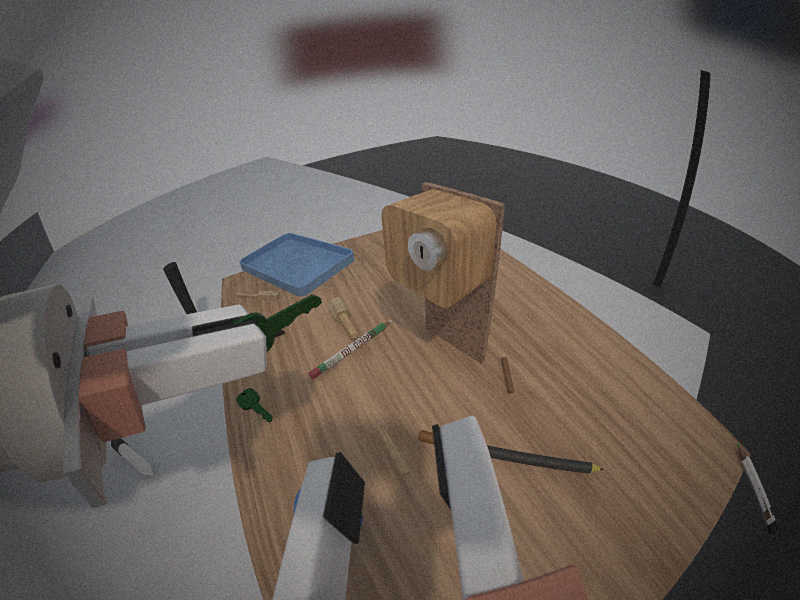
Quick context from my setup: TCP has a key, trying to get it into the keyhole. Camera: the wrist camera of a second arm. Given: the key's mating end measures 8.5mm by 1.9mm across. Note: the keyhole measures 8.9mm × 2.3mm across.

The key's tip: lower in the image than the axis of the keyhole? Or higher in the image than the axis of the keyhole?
higher

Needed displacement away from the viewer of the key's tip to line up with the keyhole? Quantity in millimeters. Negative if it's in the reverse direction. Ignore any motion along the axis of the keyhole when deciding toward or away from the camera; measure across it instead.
11.1

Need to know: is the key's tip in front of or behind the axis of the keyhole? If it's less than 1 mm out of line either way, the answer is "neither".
in front

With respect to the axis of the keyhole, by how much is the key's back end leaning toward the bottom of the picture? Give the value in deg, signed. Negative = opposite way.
0

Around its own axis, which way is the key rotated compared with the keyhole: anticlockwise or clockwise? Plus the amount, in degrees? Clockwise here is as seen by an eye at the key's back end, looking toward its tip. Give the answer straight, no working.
0 degrees

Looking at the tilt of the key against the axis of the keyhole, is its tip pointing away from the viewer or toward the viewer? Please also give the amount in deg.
0 degrees

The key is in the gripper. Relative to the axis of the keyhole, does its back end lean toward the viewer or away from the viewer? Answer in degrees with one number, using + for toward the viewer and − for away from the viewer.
0
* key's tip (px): (320, 299)
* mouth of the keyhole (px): (421, 252)
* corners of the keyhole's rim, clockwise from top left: (420, 245), (422, 246), (423, 259), (420, 258)
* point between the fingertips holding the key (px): (254, 335)
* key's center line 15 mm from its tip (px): (292, 314)
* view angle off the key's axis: 71 degrees
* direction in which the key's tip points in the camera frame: [0.73, -0.45, 0.51]
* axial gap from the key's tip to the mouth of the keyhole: 73.3 mm
